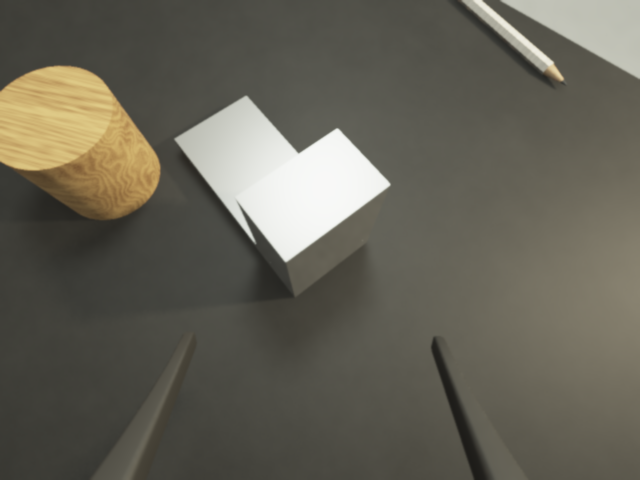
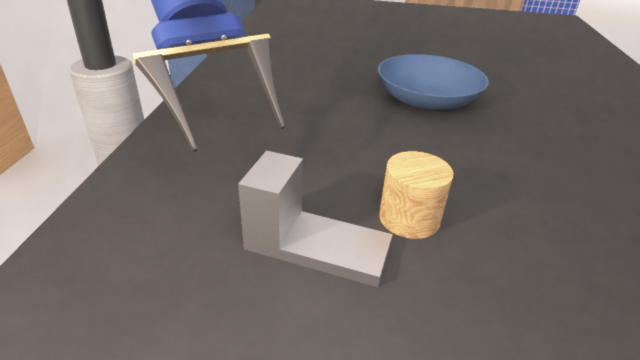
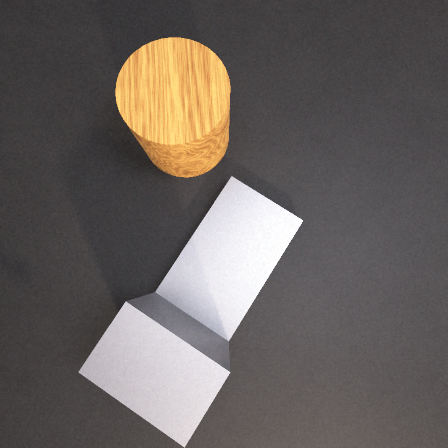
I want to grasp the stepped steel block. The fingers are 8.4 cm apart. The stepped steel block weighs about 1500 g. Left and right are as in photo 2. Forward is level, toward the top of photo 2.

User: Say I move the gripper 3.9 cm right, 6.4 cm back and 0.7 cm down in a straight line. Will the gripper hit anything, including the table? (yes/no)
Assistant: no
